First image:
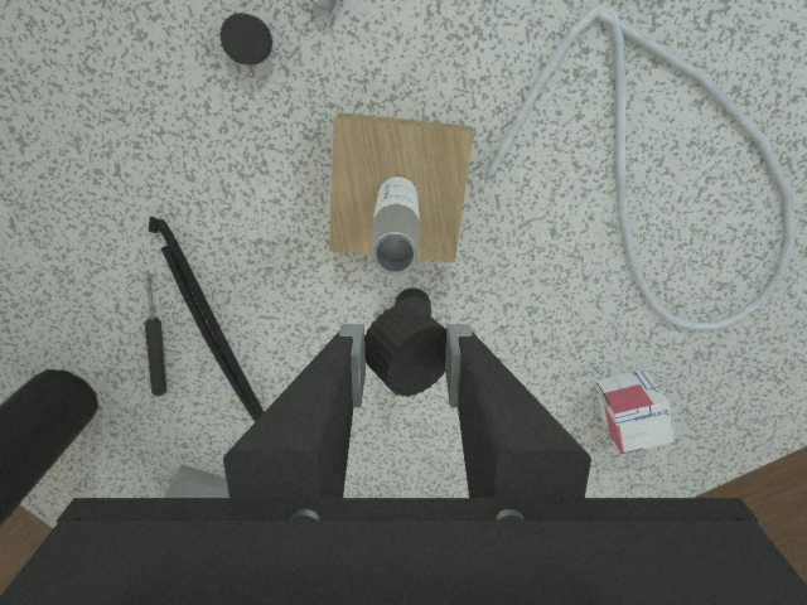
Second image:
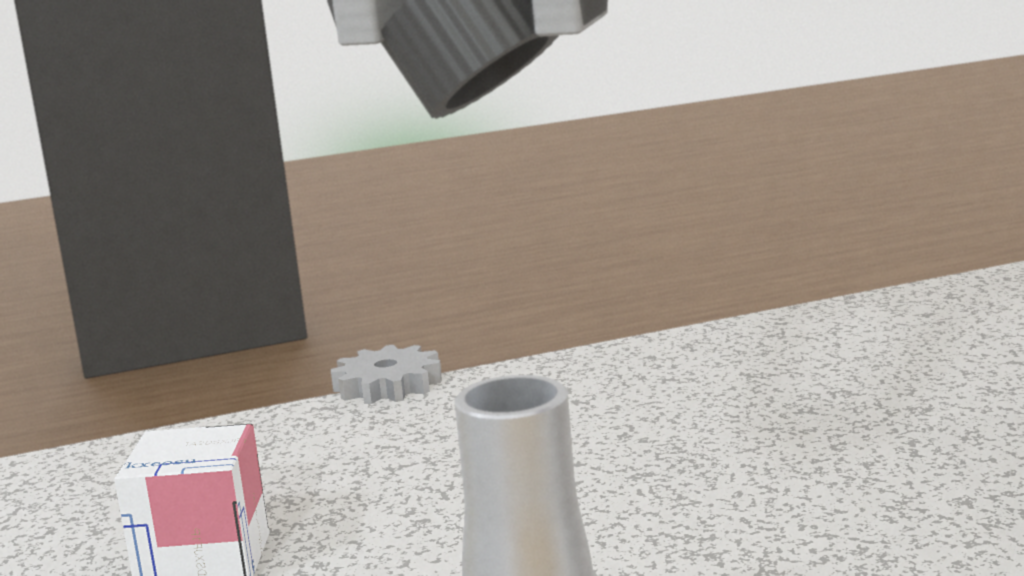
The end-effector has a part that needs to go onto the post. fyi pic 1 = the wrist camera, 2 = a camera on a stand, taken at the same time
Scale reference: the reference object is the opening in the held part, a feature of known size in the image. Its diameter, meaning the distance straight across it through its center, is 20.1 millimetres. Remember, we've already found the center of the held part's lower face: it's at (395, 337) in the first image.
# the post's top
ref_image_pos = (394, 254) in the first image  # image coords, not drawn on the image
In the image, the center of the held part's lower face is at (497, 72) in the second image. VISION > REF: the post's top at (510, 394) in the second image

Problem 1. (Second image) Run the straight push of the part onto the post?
No. Swing the part's back end 29° right and 20° to the near side, pivoting on its leading end. Move the part 2.5 mm left and 10.1 mm to the near side. Then push it straight on.
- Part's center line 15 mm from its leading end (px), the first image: (421, 362)
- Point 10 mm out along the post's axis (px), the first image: (394, 263)
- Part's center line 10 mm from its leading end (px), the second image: (462, 21)
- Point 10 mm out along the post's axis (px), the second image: (505, 337)
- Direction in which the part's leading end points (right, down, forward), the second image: [0.56, 0.83, -0.04]
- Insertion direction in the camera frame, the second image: [0.08, 0.95, 0.29]
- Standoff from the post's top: 51.6 mm
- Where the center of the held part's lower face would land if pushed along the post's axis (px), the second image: (523, 371)
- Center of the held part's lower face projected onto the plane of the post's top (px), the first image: (397, 277)

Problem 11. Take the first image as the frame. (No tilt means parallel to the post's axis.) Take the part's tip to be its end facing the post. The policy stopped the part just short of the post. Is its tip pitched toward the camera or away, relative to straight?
Its tip is pitched toward the camera.

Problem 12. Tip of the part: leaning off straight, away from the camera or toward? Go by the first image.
Toward

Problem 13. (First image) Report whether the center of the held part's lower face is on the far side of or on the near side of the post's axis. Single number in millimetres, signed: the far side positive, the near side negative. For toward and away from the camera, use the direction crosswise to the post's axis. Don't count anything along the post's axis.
10.3

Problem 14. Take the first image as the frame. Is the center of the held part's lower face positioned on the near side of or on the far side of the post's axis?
Far side
